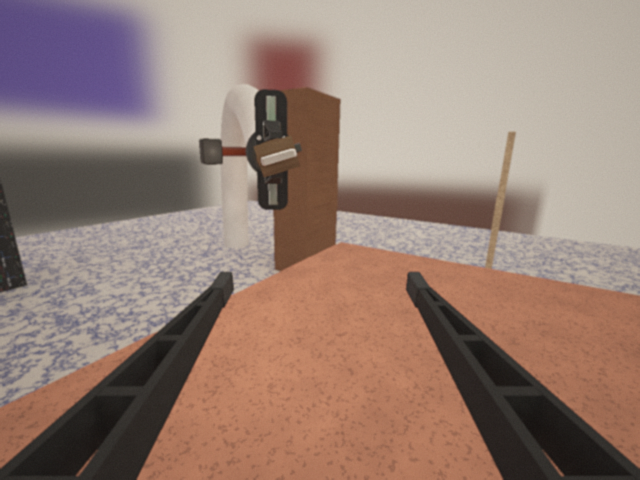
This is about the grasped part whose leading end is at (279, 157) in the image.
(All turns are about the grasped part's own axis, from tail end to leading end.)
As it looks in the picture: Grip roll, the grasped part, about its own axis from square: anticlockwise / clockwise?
Anticlockwise
